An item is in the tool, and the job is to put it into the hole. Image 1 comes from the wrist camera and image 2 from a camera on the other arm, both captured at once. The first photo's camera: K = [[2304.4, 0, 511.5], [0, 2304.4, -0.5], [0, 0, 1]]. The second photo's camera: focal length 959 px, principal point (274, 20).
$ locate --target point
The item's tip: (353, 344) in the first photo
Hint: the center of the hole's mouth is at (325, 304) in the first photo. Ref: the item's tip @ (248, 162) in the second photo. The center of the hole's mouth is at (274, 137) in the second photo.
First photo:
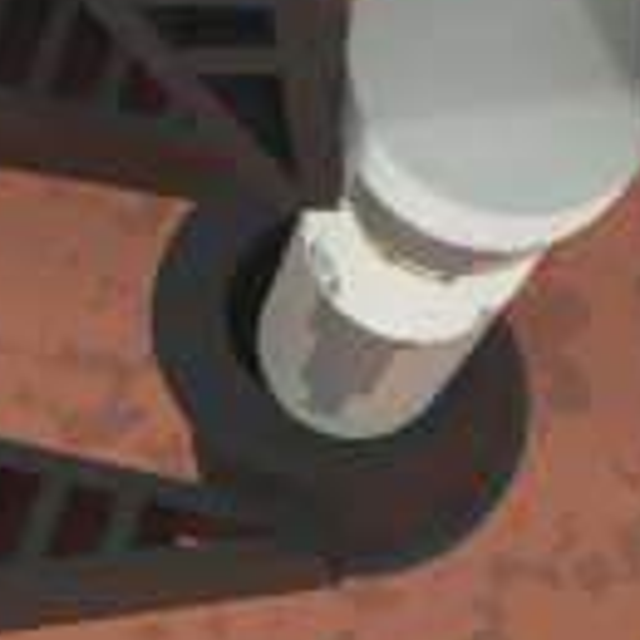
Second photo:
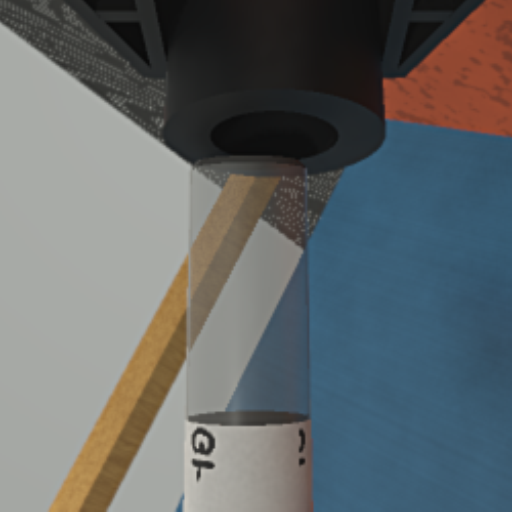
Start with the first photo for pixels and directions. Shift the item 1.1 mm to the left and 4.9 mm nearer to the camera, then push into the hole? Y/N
No. That move goes the wrong way. Swing the item's back end 12° to the left and 7° further from the camera, pivoting on its tip. Move the item 1.1 mm to the left and 4.9 mm further from the camera. Then slide it straight in.
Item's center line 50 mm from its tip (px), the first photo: (463, 146)
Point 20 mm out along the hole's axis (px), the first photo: (297, 221)
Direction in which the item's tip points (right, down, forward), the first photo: [-0.20, 0.39, 0.90]
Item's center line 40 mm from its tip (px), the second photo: (248, 485)
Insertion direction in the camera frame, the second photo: [0.00, -0.87, 0.50]
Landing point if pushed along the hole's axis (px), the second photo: (248, 147)
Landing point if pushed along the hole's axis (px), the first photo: (355, 352)

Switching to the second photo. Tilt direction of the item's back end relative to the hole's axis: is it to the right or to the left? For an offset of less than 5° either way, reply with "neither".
neither
